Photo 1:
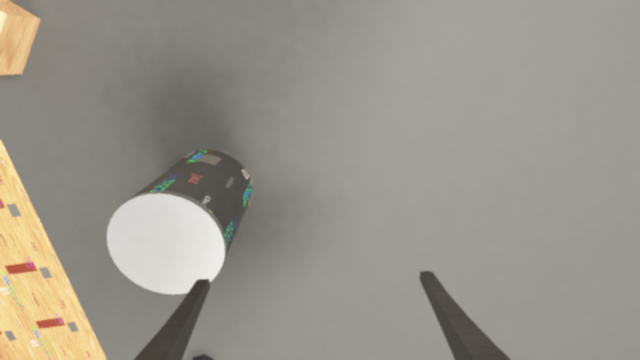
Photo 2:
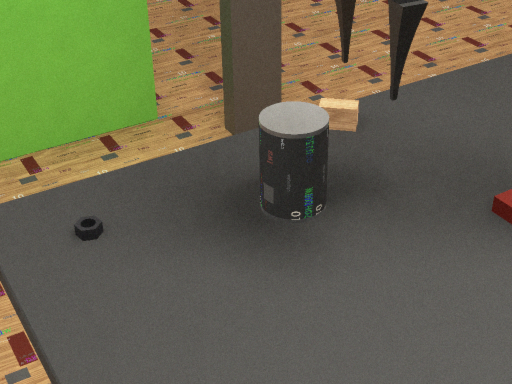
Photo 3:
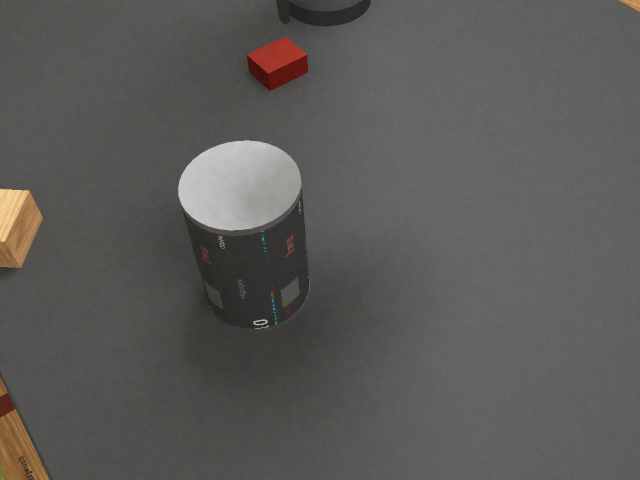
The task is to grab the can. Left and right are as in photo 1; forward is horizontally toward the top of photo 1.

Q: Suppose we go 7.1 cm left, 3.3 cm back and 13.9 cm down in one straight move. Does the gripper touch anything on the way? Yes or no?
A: Yes
